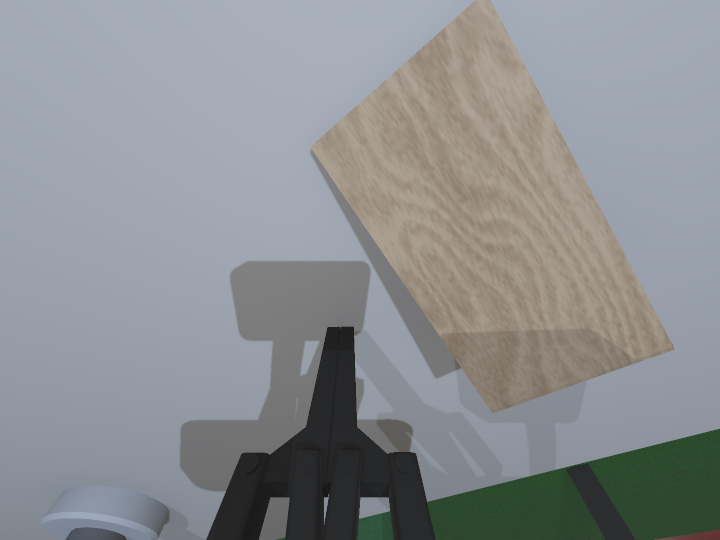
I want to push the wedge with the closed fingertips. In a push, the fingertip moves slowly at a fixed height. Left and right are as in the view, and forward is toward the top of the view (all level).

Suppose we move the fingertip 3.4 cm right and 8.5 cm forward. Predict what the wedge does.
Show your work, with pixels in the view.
The push goes from [341, 334] to [453, 115].
In the view, it goes mostly up.
The center of mass is at [498, 268]. Projected to the push's height, it's at [493, 261].
The push's line passes left of the center of mass.
Pushing up, left of the center of mass, turns it clockwise.
Answer: It slides, and turns clockwise by about 35° (seen from above).
